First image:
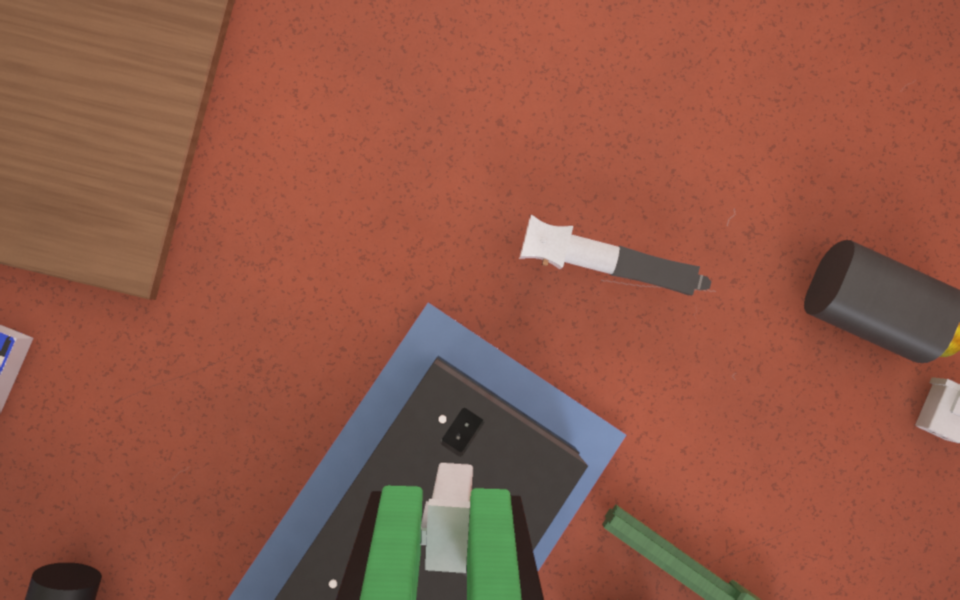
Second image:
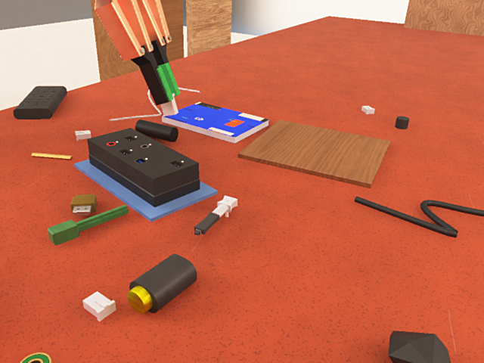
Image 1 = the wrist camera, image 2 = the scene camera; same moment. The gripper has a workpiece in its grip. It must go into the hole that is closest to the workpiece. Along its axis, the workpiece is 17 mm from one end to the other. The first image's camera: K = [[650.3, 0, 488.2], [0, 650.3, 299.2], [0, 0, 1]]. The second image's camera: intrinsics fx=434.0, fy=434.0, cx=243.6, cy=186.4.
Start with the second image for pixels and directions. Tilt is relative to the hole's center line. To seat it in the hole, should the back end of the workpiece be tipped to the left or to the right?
right
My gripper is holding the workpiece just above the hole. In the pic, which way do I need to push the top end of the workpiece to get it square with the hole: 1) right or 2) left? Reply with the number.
1
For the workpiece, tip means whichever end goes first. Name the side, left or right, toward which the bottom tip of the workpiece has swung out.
right
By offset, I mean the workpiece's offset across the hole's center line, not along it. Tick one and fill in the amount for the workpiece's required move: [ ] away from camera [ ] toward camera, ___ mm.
Toward camera, 2 mm
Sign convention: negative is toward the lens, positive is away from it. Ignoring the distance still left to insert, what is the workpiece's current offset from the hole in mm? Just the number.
2
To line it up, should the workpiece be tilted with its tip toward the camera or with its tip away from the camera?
Tilt it 9° with its tip away from the camera.
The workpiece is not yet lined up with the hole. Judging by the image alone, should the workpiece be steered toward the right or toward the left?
Toward the right
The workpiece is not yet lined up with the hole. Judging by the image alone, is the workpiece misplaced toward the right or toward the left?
Toward the left
